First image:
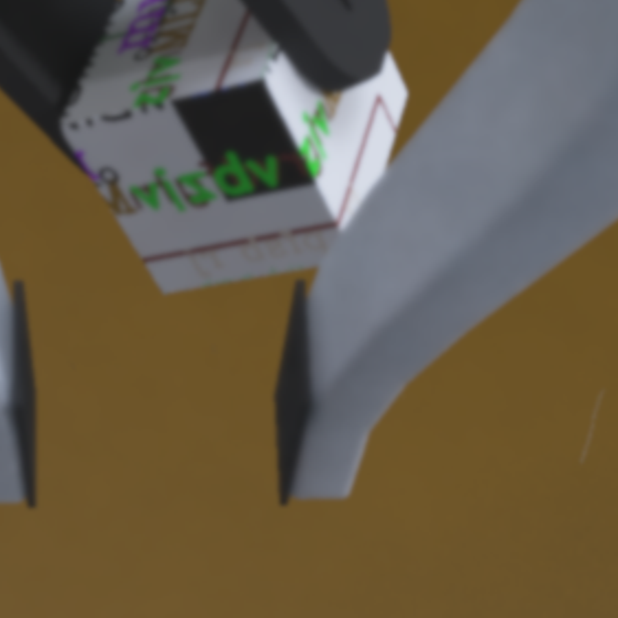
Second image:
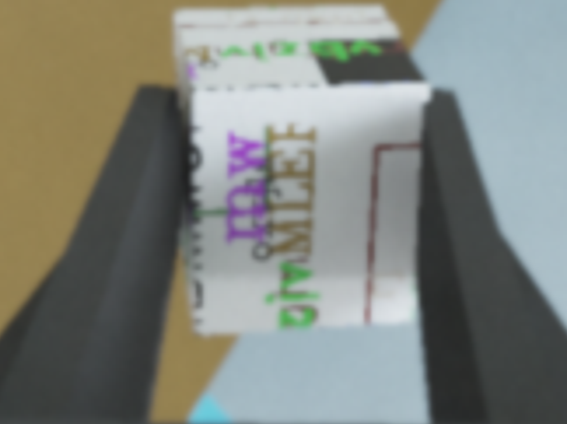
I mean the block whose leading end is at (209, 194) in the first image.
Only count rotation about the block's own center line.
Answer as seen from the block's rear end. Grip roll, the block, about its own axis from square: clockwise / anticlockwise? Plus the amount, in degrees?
10.0° anticlockwise
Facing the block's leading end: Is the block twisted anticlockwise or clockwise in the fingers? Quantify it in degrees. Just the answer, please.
10.0° clockwise
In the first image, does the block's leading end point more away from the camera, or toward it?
toward
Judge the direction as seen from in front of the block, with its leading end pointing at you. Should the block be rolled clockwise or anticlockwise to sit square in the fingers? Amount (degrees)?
10.0° anticlockwise
